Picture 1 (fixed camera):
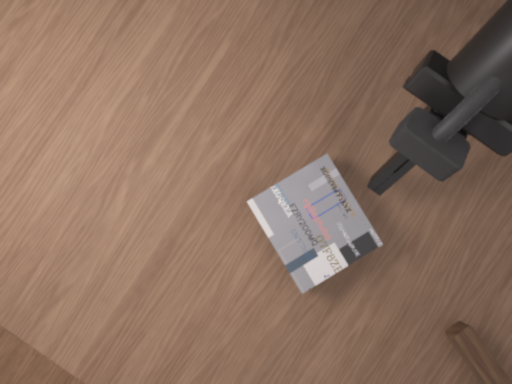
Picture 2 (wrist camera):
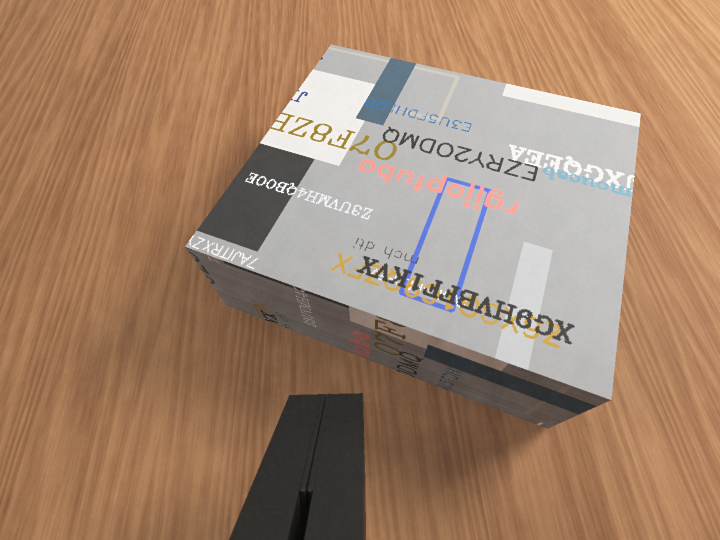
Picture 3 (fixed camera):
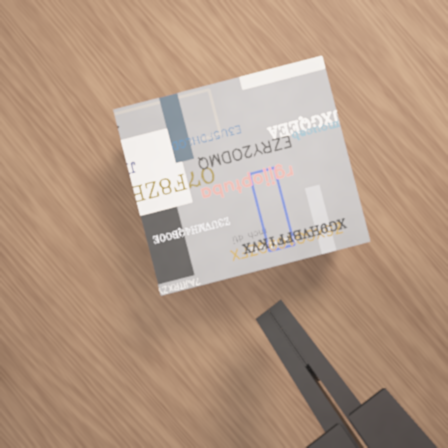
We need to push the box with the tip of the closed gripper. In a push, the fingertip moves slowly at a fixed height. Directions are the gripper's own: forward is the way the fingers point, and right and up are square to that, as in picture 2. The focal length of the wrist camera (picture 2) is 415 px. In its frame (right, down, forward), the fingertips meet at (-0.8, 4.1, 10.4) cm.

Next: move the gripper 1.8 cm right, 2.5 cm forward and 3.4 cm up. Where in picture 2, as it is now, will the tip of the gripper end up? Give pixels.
(391, 282)

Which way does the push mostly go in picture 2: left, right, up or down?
up

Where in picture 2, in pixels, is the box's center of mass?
(426, 212)

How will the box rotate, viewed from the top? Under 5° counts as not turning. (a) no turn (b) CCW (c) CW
a
